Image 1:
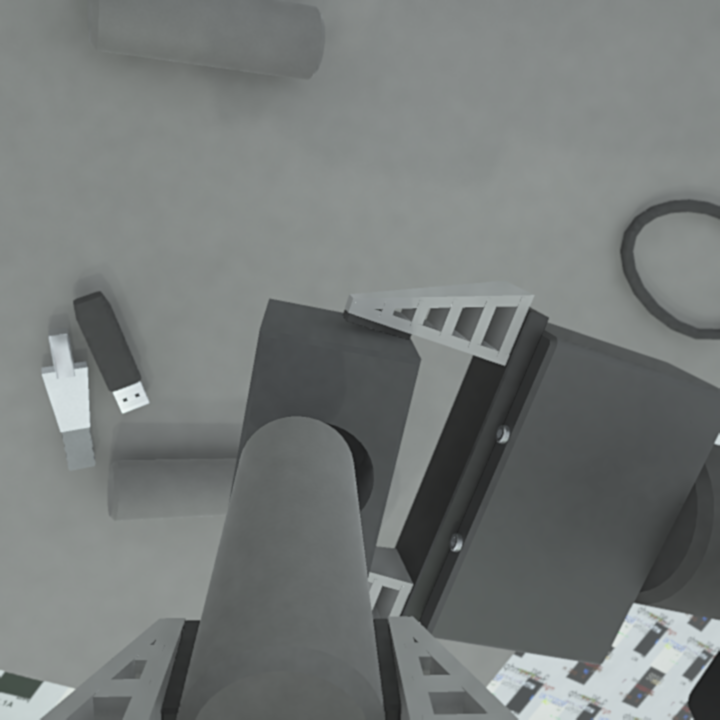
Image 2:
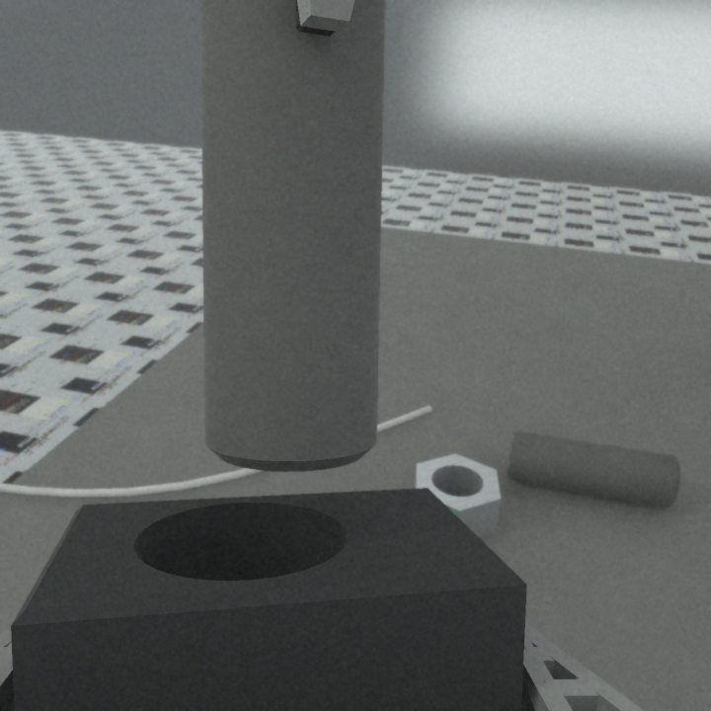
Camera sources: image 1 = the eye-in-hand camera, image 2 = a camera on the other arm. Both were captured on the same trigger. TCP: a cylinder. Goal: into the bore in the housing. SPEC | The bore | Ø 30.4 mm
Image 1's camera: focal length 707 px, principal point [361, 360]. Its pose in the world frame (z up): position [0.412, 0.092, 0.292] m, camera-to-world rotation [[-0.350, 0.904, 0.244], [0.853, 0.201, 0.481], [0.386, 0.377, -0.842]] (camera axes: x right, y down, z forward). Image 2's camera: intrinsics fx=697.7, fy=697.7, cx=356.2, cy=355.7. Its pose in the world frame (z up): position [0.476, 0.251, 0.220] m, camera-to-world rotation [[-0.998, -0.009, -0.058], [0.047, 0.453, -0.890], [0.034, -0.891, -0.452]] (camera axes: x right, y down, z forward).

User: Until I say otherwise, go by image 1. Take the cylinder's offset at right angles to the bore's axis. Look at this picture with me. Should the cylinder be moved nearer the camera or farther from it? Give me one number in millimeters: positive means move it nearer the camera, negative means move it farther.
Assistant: -8.4 mm
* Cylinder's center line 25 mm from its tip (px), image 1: [293, 520]
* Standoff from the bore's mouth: 10.8 mm
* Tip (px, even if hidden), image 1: [296, 466]
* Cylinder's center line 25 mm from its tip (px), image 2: [292, 287]
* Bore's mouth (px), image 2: [243, 535]
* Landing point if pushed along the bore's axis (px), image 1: [297, 447]
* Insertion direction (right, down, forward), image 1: [-0.06, -0.28, 0.96]
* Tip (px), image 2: [291, 451]
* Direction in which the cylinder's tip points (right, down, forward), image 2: [-0.02, 0.99, 0.11]
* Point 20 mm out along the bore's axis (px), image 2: [243, 399]
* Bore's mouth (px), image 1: [313, 478]
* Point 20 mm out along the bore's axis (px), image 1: [313, 518]
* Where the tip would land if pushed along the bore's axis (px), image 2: [291, 520]
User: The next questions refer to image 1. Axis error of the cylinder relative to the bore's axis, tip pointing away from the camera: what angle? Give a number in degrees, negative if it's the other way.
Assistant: 0
